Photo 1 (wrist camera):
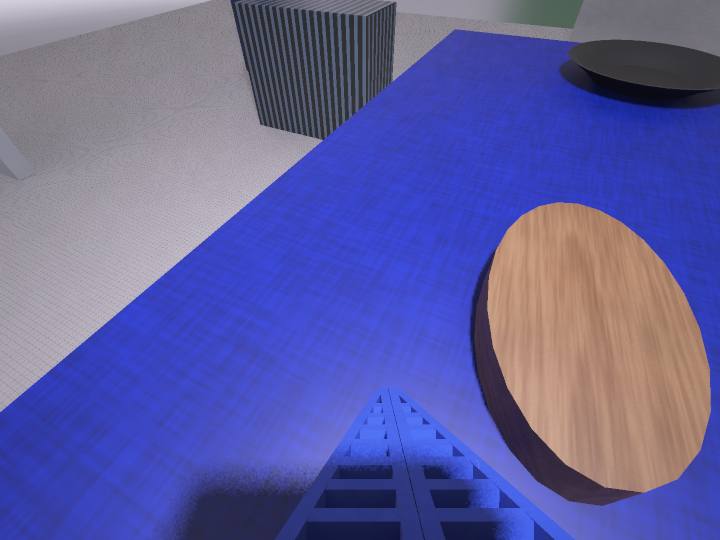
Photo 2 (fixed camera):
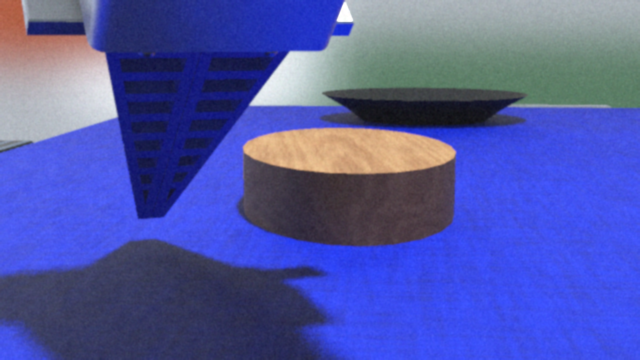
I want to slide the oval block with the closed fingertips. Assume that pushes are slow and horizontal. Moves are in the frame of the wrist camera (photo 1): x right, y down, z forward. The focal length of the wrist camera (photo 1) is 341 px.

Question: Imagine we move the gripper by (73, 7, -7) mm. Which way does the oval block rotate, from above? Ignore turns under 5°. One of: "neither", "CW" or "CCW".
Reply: CCW

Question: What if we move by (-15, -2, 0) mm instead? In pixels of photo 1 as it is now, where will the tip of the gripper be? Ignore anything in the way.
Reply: (353, 389)

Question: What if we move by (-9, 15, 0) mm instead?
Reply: (367, 430)

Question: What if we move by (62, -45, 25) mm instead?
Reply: (507, 286)
